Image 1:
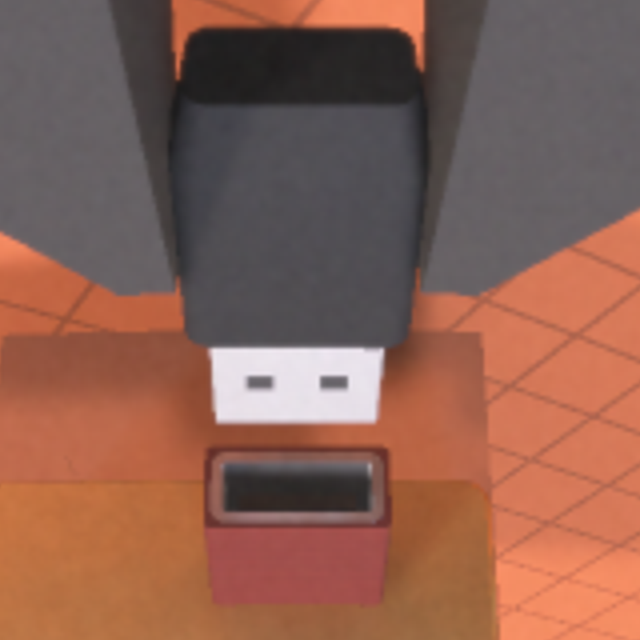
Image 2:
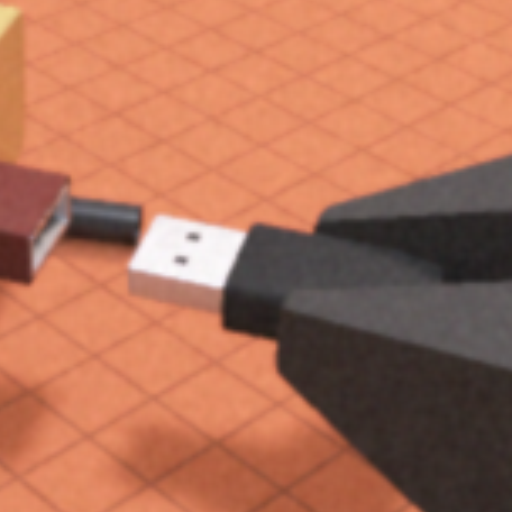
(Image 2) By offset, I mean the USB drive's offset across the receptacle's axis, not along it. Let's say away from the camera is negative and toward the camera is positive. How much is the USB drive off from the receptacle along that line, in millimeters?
-0.6 mm

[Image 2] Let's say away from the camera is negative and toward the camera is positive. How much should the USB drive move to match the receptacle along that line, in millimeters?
+0.6 mm

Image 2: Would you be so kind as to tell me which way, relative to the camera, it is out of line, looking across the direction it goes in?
Away from the camera

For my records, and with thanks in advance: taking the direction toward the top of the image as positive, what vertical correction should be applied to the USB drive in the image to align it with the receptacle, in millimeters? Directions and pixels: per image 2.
+0.7 mm
